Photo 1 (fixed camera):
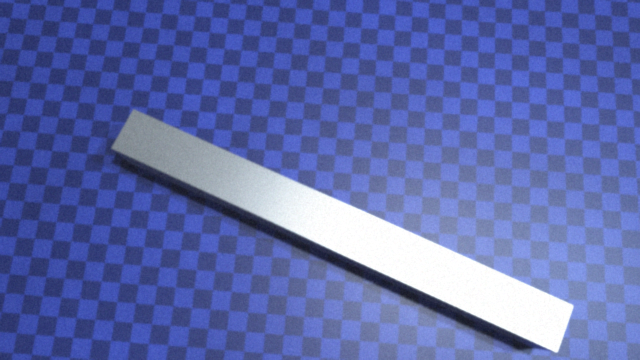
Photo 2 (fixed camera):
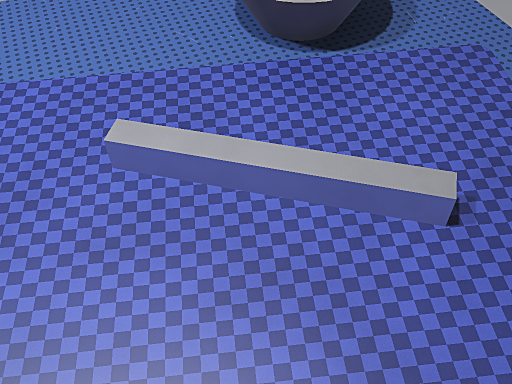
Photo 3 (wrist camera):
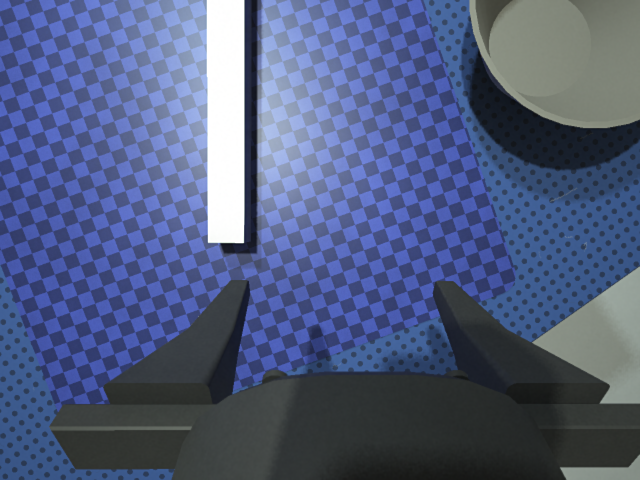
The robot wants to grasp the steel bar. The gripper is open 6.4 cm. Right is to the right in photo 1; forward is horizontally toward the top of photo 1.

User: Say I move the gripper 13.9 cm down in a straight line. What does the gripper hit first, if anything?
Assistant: The table
